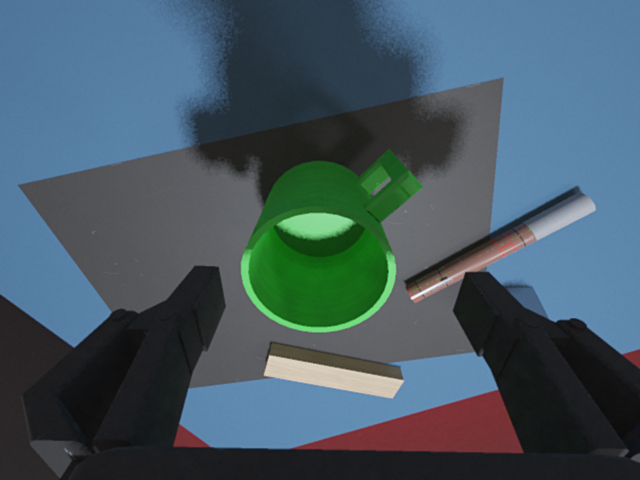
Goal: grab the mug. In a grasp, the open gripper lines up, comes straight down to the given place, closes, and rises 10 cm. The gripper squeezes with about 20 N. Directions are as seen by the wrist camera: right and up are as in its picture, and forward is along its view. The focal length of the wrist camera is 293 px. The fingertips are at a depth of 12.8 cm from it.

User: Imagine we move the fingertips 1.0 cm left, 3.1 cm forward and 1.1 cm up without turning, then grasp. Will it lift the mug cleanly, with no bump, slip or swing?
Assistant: Yes

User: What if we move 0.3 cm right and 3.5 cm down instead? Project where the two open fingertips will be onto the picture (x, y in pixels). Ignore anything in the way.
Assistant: [230, 367] and [465, 372]

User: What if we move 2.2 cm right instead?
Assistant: [272, 287] and [508, 291]

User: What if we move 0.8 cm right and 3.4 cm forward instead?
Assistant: [258, 277] and [444, 280]

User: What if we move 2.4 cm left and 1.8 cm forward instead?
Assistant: [187, 281] and [394, 285]

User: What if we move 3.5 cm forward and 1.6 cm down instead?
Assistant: [243, 306] and [428, 309]

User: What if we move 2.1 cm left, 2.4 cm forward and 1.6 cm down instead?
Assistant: [197, 310] and [395, 314]

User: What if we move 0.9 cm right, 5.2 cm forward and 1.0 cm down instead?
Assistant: [265, 290] and [432, 293]

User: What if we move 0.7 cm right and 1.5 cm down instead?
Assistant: [238, 321] and [473, 325]
